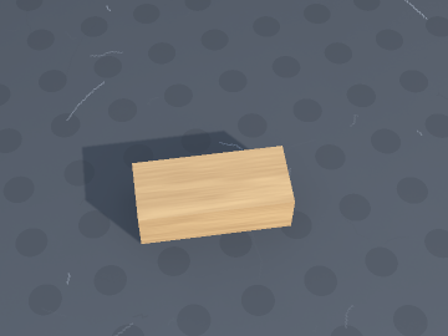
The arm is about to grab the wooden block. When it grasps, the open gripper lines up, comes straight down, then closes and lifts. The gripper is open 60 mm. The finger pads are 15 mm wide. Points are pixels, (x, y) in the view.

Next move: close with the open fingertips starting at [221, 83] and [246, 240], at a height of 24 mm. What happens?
The fingers miss it, and close on air.
